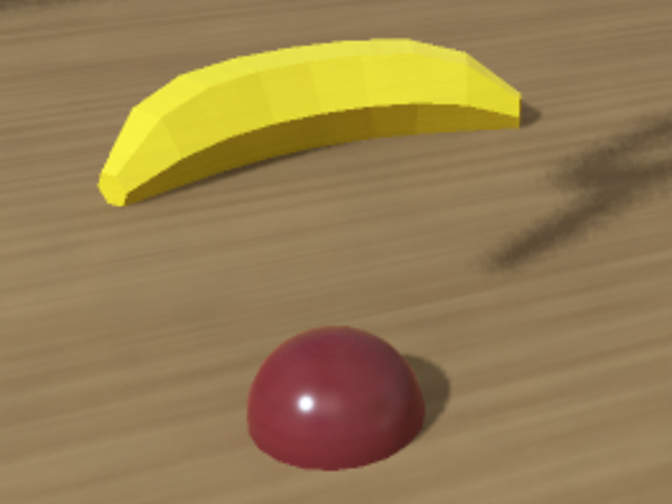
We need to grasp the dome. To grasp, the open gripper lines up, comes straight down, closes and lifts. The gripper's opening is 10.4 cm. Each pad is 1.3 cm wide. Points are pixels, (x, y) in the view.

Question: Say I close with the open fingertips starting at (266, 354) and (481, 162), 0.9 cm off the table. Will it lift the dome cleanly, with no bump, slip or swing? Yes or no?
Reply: No
